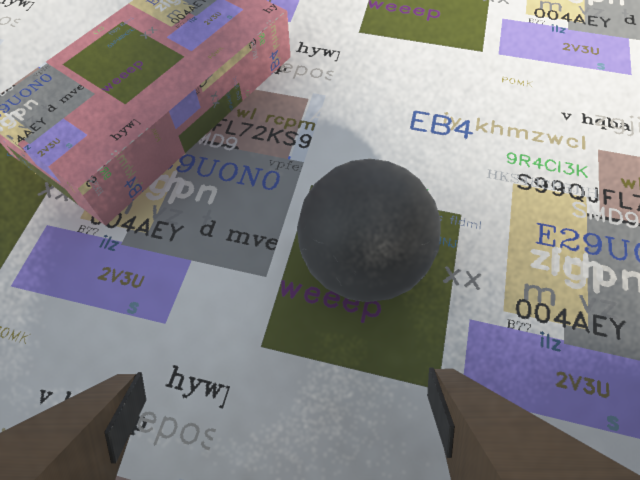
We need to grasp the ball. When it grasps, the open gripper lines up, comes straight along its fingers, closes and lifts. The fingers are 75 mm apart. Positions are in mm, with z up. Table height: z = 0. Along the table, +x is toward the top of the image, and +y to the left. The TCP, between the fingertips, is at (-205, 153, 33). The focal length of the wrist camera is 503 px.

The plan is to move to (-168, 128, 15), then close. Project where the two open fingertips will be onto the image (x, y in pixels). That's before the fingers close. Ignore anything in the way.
(257, 285) and (484, 281)

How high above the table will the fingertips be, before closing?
15 mm

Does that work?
No.

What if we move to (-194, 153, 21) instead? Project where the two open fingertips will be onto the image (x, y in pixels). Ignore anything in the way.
(163, 360) and (417, 356)

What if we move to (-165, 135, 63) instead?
(209, 196) and (507, 191)
